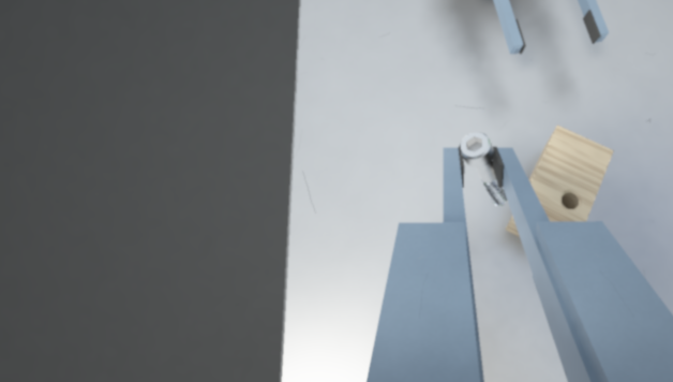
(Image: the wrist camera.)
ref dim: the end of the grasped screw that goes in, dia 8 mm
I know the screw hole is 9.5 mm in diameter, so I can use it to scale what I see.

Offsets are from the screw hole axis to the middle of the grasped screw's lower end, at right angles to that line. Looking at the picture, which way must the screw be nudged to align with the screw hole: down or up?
Up
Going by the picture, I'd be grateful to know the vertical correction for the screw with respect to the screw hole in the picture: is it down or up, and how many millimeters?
Up, 4 mm
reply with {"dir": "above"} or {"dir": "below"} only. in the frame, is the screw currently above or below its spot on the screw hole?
{"dir": "below"}
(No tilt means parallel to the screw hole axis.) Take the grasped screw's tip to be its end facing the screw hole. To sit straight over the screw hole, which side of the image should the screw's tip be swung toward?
Left
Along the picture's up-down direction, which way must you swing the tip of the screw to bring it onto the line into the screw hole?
Upward
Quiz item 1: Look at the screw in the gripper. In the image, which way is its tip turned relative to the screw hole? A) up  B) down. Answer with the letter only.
B
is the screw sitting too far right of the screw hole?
no
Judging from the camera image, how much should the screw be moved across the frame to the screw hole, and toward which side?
41 mm toward the right
